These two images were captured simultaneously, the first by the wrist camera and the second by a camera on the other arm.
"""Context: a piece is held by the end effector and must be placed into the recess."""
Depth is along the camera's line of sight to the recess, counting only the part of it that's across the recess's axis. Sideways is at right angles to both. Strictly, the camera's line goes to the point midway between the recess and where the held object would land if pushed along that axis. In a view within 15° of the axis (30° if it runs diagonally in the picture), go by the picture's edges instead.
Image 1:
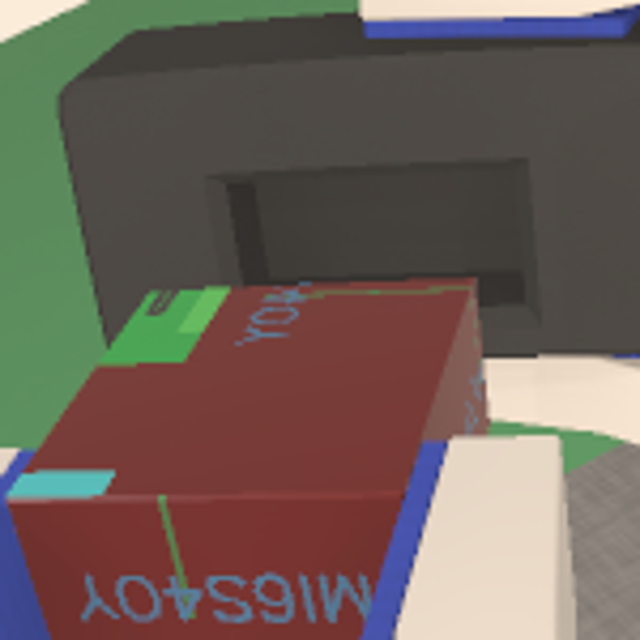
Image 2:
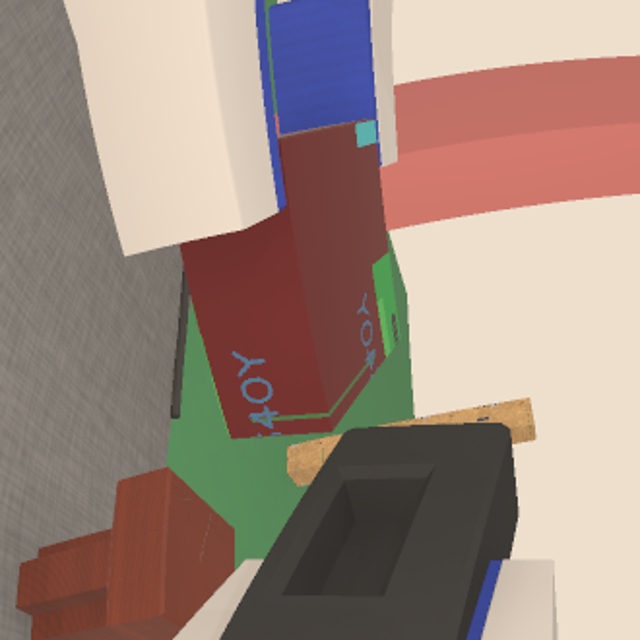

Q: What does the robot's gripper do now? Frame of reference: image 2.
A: It's lined up and straight, so push it straight in.
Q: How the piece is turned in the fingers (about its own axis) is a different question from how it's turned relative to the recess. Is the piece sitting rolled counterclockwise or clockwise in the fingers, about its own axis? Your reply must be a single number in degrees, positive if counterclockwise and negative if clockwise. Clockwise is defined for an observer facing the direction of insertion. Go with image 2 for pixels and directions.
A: 0
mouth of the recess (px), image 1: (372, 250)
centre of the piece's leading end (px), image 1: (320, 356)
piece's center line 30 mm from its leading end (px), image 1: (242, 522)
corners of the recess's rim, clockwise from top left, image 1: (220, 189), (512, 175), (524, 312), (243, 322)
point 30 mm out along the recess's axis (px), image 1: (311, 373)
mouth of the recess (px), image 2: (356, 521)
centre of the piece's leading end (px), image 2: (322, 384)
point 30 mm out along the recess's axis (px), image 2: (318, 362)
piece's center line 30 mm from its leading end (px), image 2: (288, 194)
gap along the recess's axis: 26.3 mm
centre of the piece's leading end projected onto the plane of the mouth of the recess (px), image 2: (356, 521)
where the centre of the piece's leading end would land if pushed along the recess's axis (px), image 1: (372, 250)
